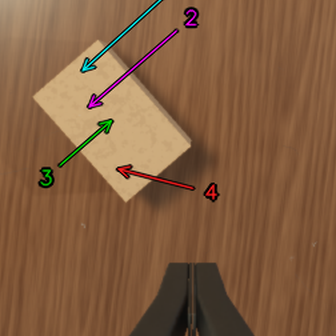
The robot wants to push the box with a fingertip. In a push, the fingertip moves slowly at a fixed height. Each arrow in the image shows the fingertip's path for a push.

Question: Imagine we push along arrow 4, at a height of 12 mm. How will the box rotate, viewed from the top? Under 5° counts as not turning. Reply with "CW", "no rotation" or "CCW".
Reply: CW
